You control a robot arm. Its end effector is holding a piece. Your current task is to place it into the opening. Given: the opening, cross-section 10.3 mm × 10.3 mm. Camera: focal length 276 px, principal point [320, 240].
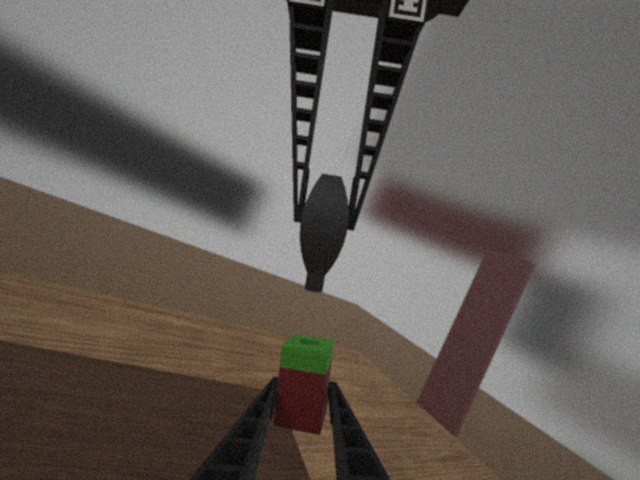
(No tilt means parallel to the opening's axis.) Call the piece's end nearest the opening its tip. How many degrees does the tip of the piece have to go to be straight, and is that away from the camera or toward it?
10°, toward the camera
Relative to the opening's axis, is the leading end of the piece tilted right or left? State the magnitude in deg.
Left, 3°
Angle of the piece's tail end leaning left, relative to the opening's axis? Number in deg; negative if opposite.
-3
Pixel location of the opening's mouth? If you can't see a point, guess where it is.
[309, 341]
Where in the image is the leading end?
[313, 289]
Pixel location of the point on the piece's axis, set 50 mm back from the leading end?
[329, 188]
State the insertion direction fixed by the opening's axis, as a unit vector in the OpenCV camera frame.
[-0.10, 0.99, -0.09]
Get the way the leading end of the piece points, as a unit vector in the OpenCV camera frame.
[-0.16, 0.98, 0.08]
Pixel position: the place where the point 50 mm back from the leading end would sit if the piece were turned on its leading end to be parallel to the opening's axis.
[323, 190]
